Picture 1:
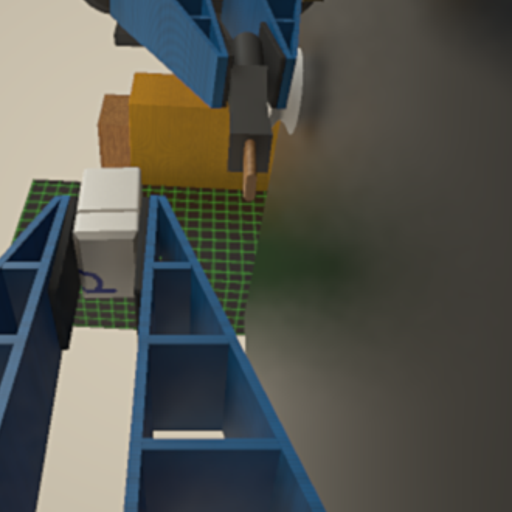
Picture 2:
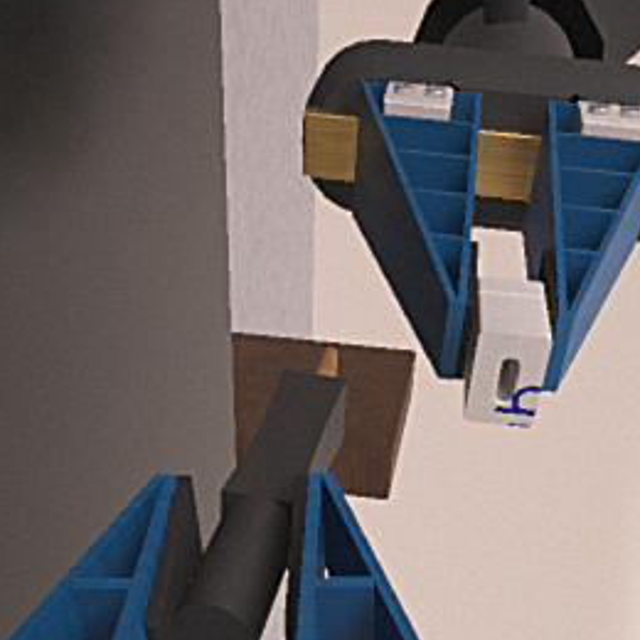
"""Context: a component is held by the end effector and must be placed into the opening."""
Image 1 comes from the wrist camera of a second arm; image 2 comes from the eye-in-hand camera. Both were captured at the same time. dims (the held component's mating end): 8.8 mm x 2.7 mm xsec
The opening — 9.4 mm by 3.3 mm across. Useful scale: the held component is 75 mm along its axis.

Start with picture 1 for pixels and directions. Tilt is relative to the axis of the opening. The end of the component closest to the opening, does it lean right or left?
It leans left.
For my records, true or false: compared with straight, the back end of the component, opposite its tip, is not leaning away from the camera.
True
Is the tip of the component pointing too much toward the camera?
No
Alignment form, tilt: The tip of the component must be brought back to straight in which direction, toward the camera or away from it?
The tip must be brought back 3° toward the camera.
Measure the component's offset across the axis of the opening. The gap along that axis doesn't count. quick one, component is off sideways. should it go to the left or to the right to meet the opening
to the left
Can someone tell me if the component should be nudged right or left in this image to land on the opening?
It should be nudged left.
